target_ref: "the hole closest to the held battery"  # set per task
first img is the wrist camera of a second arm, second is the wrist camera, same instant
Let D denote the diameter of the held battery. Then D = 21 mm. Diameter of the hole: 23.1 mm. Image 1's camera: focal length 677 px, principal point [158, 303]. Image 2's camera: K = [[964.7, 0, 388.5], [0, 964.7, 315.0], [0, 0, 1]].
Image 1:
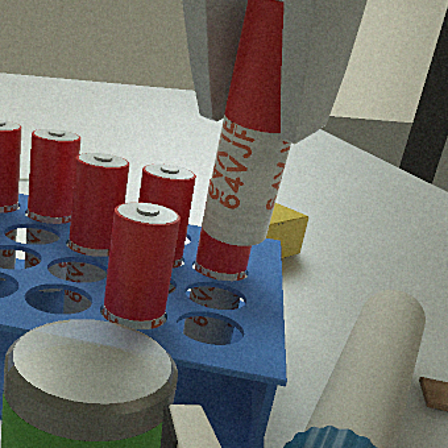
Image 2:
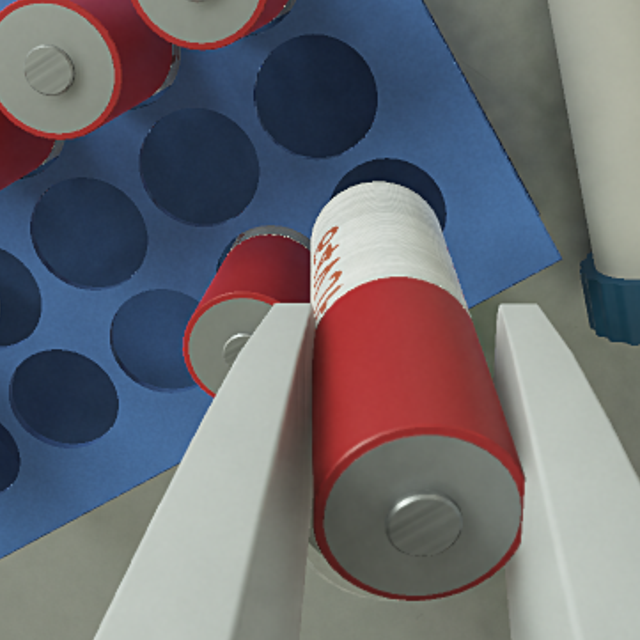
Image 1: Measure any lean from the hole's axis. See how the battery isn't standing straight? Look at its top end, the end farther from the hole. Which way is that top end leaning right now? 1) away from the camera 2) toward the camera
2
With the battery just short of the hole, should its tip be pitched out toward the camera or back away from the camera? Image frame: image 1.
Out toward the camera
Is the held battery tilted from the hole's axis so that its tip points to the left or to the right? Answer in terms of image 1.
Left
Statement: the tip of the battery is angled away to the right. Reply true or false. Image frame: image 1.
false
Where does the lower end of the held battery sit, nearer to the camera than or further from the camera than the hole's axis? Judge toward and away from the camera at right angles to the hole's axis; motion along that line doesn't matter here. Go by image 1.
Further
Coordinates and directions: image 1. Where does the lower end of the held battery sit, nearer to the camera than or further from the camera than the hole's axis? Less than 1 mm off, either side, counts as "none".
Further
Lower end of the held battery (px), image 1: [233, 230]
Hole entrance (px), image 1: [210, 327]
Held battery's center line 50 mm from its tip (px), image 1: [271, 73]
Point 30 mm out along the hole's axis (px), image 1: [226, 245]
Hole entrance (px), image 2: [387, 217]
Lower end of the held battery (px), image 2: [376, 243]
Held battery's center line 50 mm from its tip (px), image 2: [404, 408]
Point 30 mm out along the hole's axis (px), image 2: [384, 264]
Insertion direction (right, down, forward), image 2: [0.02, -0.36, 0.93]
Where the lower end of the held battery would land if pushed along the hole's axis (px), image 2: [381, 193]
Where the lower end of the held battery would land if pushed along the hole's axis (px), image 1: [215, 322]
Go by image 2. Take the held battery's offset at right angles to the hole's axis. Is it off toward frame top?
Yes
